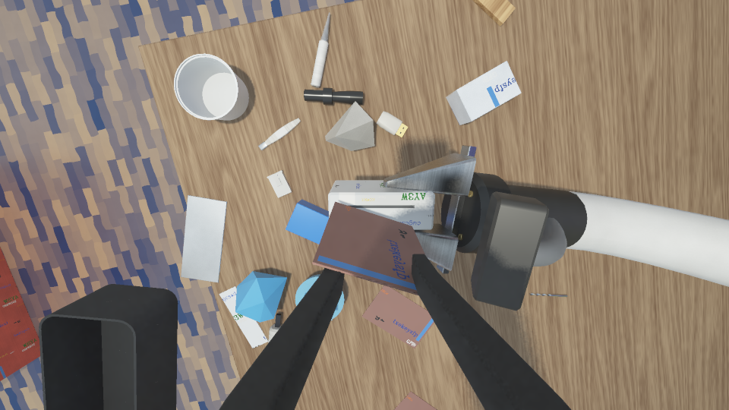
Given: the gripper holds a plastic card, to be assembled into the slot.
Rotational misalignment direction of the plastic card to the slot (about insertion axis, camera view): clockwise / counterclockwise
clockwise
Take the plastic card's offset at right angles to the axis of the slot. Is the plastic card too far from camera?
Yes
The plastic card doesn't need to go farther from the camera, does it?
No, it doesn't.
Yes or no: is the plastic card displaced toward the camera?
No
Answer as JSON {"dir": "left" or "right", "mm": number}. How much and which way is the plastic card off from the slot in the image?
{"dir": "left", "mm": 1}
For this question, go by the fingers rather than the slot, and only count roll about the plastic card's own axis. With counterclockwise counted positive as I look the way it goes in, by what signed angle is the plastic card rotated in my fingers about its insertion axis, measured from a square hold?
-18°
